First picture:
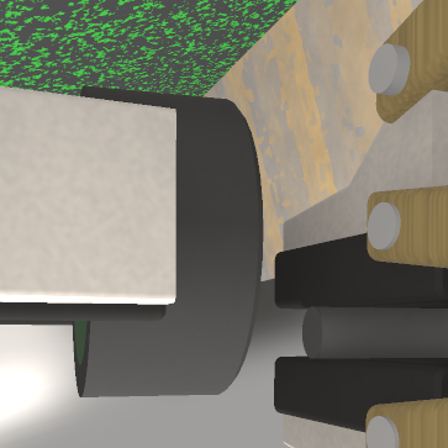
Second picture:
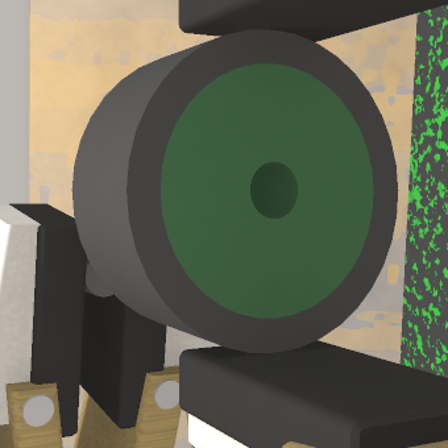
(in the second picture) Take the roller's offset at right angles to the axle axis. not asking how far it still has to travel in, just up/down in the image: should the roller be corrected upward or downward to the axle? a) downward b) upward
a
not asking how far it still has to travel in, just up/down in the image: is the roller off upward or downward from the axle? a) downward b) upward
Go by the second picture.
b
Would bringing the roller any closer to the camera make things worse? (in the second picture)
No
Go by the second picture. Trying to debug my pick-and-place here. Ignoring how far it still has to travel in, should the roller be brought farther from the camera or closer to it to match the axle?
Closer
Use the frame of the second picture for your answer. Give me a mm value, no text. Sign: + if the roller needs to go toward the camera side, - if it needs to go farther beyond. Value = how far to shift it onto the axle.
9.3
